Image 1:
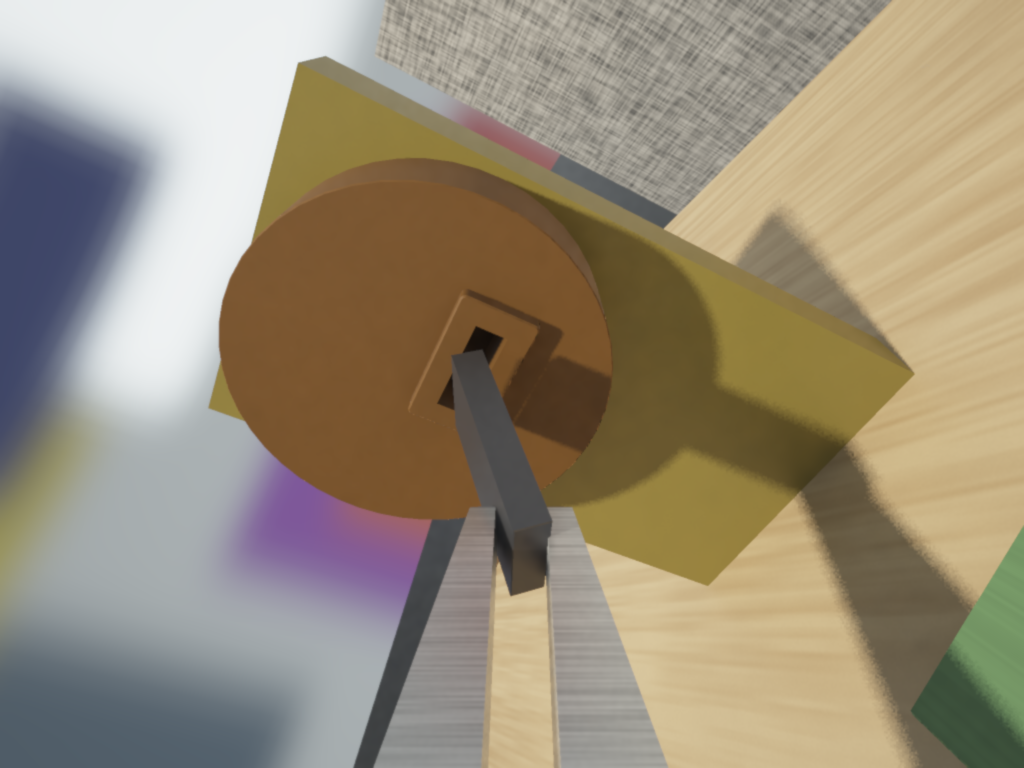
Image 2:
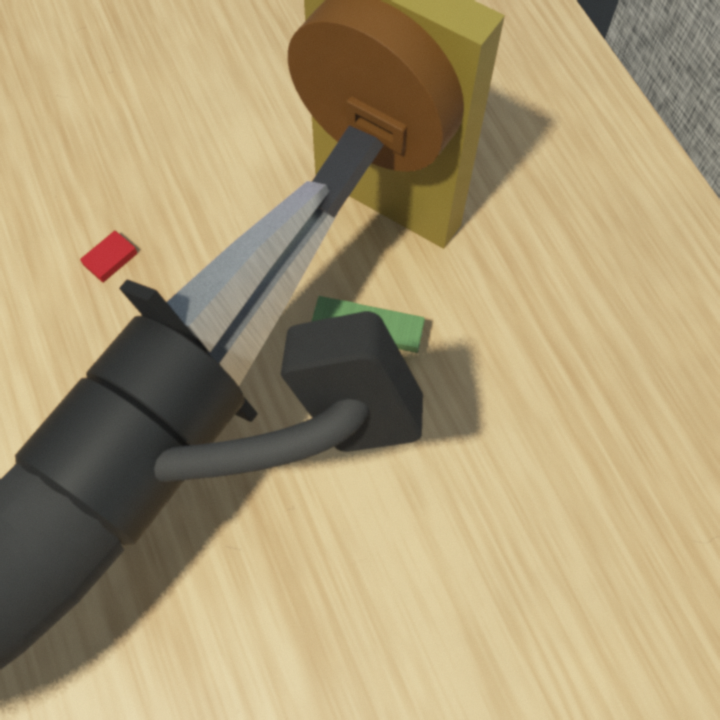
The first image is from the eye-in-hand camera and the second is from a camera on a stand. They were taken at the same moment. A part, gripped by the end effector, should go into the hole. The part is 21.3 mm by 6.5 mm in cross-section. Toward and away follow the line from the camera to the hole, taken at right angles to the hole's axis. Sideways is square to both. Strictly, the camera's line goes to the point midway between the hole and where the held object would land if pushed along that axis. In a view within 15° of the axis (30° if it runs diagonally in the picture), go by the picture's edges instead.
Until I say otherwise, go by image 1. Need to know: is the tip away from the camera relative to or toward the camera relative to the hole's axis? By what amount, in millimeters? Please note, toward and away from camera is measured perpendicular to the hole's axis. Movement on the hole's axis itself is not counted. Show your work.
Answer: Image 1: tip at (468, 388), hole at (471, 372)
Image 2: tip at (366, 134), hole at (373, 128)
Let g be the gap along the axis, d the offset away from image 1's camera, and s the offset to the right in image 1
s ≈ -0.2 mm
In image 1 it looks 3.6 mm out along the axis: 0.52 g + 0.85 d = 3.6
In image 2 it looks 4.9 mm out along the axis: 0.84 g + 0.34 d + 0.41 s = 4.9
Solving: g = 5.6 mm, d = 0.8 mm
Final answer: away, 0.8 mm
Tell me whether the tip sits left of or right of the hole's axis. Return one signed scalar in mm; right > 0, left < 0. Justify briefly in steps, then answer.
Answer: Tip at (468, 388), hole at (471, 372)
Gap along the axis ≈ 5.5 mm
Pushed straight in, it lands at (469, 375)
Its miss has a component of 0.8 px left
Scale that way ≈ 4.46 px/mm
Offset = 0.8 / 4.46 = 0.2 mm
Final answer: -0.2
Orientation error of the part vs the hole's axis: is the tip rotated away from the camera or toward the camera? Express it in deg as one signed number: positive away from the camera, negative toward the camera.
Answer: -10
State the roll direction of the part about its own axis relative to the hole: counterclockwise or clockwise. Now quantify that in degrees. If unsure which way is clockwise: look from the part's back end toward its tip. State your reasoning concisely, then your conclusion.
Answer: Across its tip, its midline runs from (453, 391) to (482, 386)
Matched to the hole, that would run from (454, 386) to (481, 391)
So it's rolled about 26° counterclockwise
Final answer: counterclockwise, 26 degrees
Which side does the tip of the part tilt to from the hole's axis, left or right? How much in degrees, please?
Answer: left, 19 degrees
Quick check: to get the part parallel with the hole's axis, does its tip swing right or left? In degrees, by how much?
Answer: right, 19 degrees
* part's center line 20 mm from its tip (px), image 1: (492, 458)
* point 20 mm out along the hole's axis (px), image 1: (463, 424)
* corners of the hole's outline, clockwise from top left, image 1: (475, 325), (507, 339), (466, 415), (436, 403)
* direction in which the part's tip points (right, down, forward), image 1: [-0.30, -0.67, 0.68]
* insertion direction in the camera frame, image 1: [0.00, -0.53, 0.85]
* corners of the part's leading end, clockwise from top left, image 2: (349, 125), (376, 137), (383, 144), (356, 132)
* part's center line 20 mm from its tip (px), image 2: (343, 168)
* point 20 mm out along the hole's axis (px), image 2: (351, 155)
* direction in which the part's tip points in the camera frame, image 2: [0.56, -0.83, -0.02]
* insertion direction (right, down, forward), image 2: [0.55, -0.76, 0.34]
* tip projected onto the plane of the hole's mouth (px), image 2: (372, 127)
